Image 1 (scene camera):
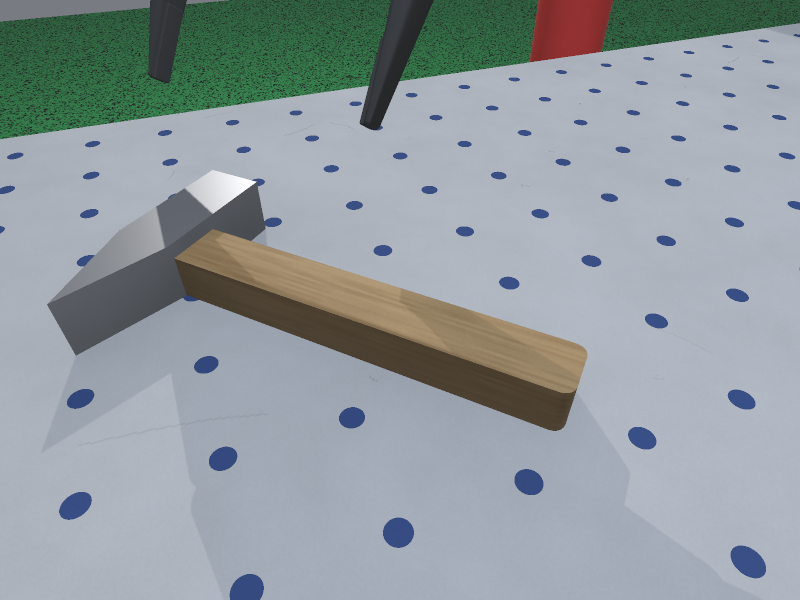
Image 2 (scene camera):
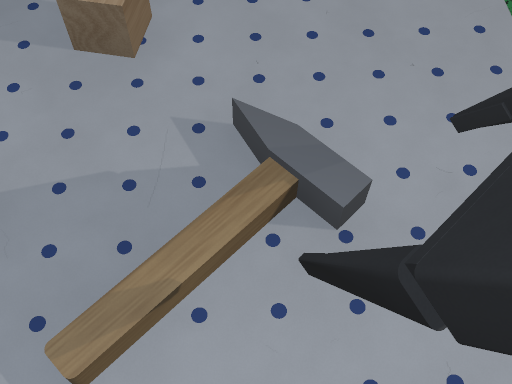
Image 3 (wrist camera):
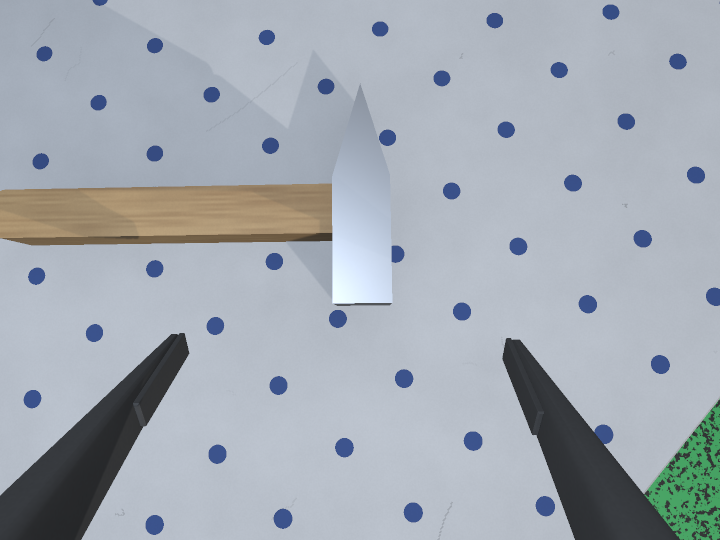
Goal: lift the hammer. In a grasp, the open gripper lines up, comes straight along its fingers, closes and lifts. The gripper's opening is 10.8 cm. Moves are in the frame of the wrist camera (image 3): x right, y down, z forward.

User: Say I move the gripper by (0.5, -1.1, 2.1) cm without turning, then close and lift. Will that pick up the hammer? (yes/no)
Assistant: no

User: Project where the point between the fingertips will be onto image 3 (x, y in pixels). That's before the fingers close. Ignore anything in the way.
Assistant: (359, 307)

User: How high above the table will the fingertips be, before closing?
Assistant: 3.4 cm
